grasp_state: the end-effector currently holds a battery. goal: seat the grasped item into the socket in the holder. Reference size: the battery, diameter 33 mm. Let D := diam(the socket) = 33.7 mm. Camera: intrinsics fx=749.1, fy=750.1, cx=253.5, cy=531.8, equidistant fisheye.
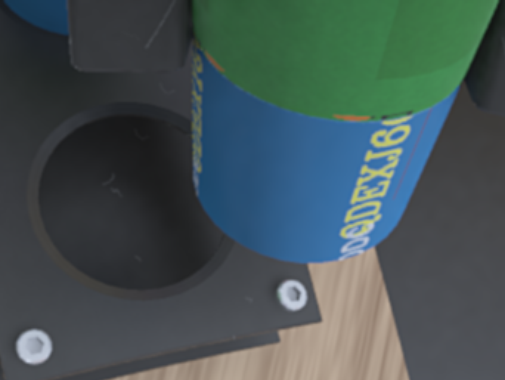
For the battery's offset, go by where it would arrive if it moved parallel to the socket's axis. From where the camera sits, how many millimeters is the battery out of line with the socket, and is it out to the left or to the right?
20.5 mm, to the right
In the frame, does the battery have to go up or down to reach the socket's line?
It has to go up in the frame.
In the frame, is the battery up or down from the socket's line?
It's down from the line in the frame.
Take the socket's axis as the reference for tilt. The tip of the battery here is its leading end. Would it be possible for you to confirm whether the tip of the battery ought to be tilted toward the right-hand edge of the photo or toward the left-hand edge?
It ought to be tilted toward the left-hand edge.
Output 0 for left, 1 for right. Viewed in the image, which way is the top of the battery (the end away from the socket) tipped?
0
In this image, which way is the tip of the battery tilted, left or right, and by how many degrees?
Right, 18 degrees
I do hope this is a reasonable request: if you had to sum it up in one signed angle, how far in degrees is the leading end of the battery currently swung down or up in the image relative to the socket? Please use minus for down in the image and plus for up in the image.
-11°
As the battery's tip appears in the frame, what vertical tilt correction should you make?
Tip tilted up
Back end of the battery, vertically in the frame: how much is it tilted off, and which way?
11°, up
